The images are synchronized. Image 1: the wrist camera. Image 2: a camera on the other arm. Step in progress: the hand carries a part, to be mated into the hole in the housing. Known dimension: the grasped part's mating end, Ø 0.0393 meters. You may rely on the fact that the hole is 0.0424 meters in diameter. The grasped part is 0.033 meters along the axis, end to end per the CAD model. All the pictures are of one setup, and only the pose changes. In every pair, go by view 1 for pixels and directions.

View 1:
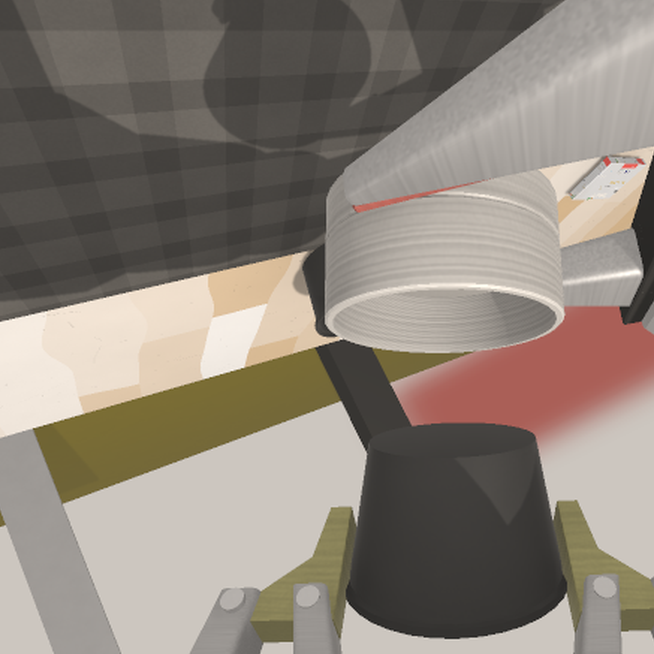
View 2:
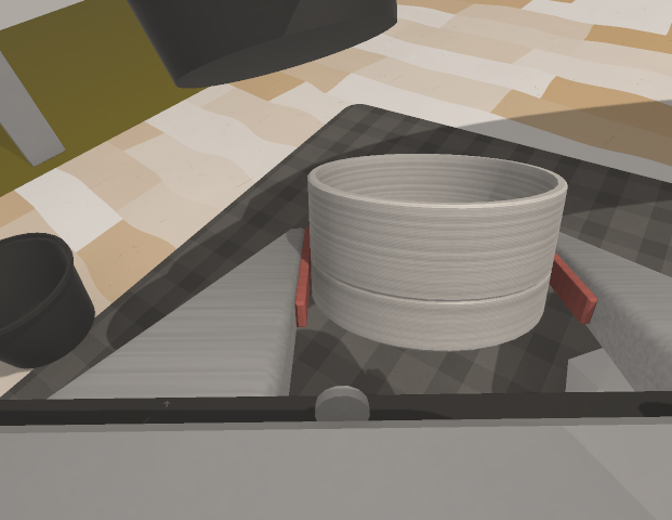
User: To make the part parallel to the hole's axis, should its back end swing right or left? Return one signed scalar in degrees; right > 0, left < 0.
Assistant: -0.2
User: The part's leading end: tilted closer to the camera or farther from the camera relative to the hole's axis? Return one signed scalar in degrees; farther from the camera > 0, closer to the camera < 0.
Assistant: -15.2

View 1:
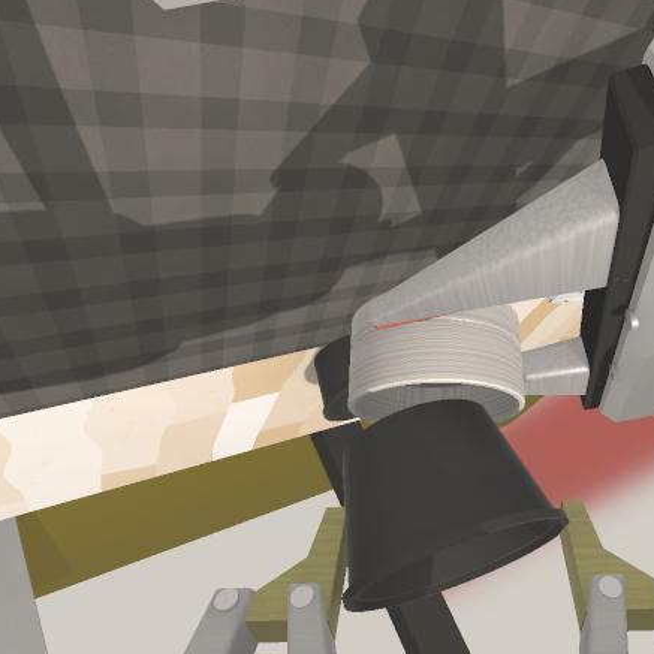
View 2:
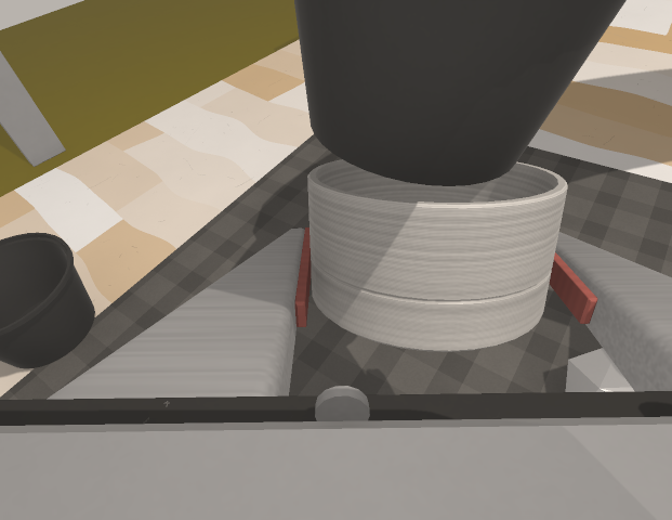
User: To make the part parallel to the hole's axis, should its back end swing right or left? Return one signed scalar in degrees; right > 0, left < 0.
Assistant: -17.6
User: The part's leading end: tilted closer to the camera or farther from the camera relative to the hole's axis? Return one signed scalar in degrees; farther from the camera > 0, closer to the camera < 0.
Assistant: 11.2

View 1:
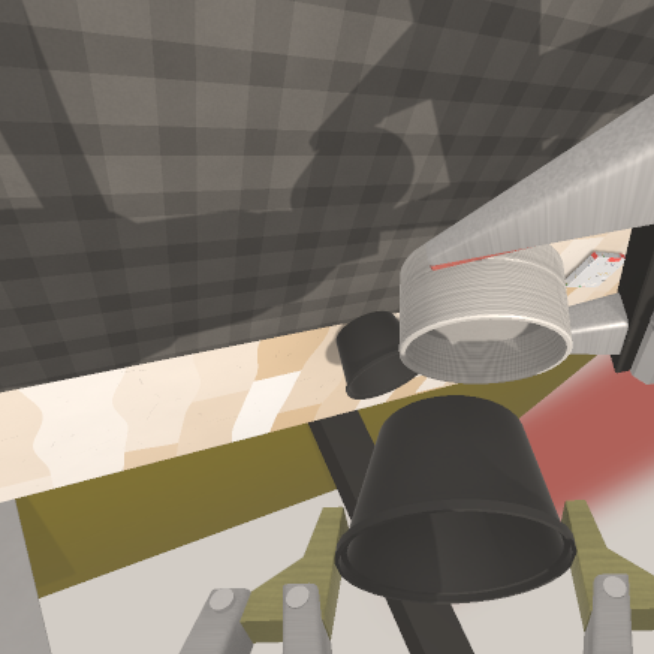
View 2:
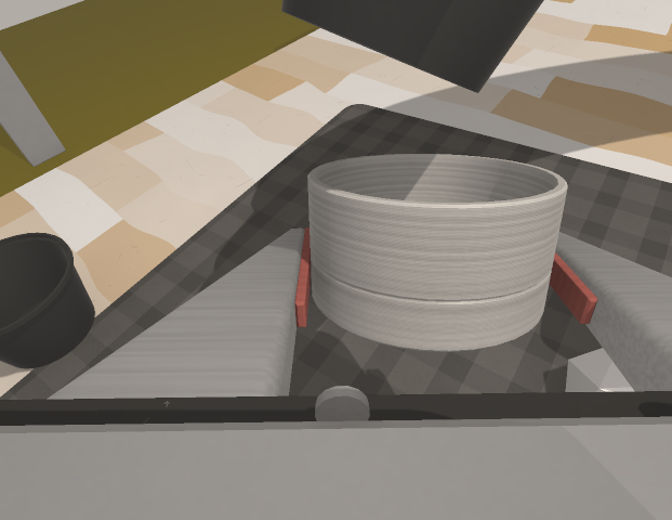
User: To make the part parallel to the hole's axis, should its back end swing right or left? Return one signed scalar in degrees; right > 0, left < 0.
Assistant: -1.3
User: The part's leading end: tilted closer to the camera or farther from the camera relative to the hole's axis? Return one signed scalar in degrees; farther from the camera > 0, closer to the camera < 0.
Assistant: 21.2

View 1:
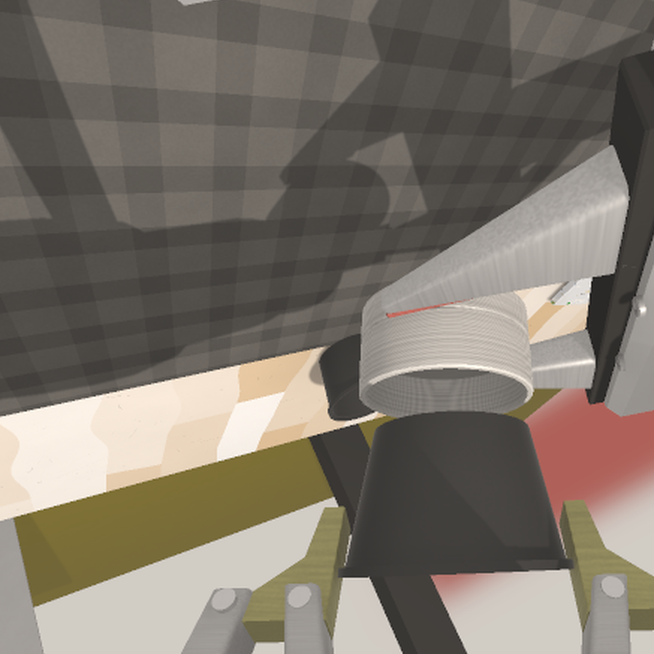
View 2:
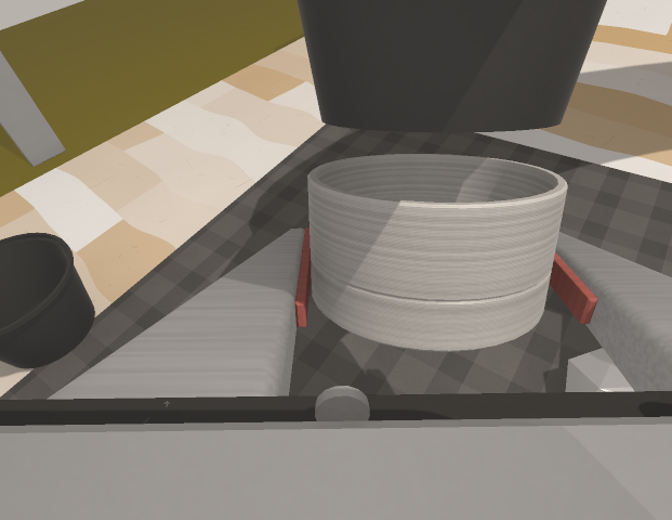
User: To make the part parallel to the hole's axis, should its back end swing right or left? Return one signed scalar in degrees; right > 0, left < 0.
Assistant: -0.4
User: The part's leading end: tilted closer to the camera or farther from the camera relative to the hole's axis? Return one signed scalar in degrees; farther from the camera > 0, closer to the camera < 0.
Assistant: -0.1

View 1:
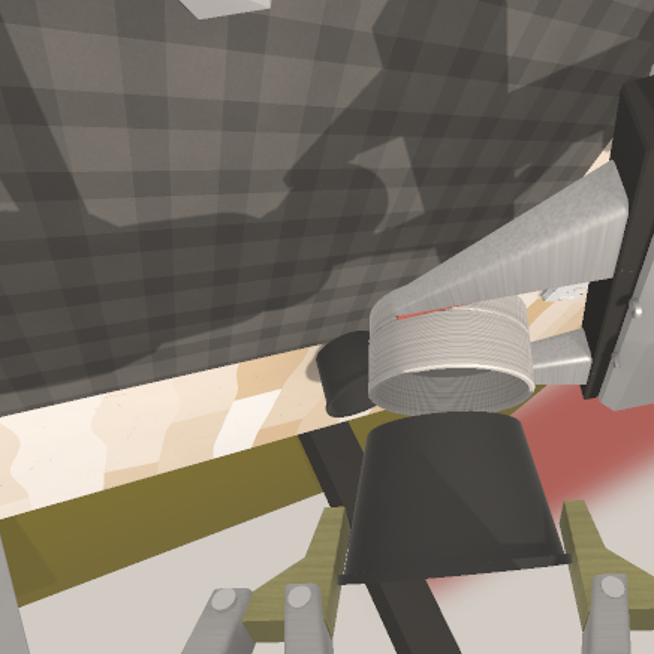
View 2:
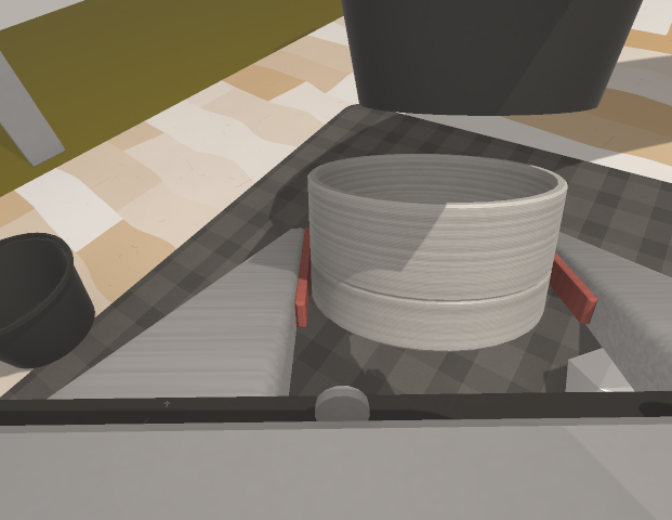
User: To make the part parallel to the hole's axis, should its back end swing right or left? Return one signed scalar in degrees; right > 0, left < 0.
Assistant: -2.4
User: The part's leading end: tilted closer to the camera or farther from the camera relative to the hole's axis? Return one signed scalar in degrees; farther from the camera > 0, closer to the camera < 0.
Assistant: -0.1

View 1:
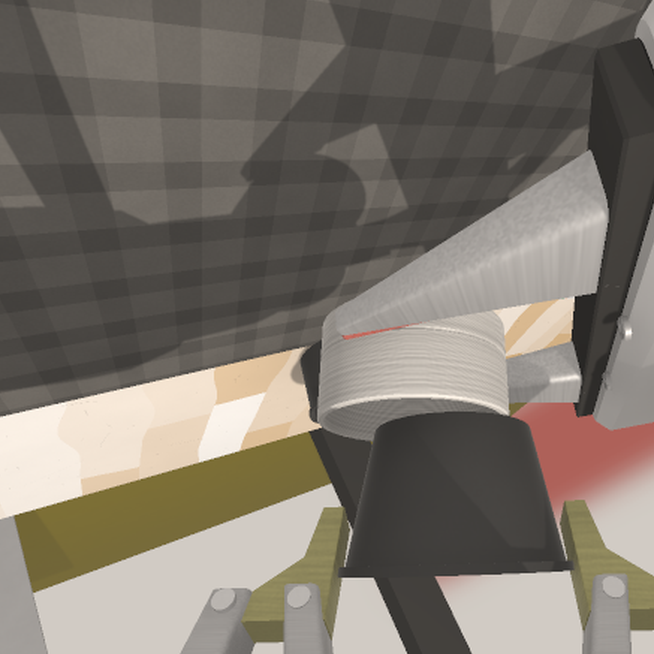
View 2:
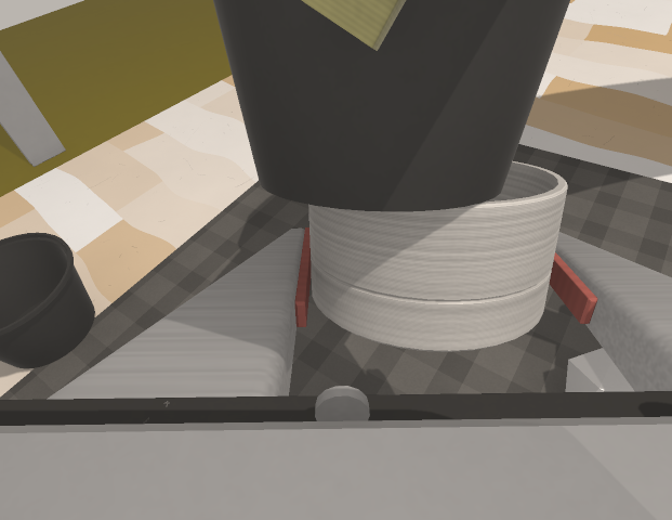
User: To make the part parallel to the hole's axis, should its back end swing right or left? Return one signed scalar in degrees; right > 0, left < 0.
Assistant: 0.1
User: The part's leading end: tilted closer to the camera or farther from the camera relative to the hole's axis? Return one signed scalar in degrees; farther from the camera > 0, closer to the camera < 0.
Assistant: 1.0
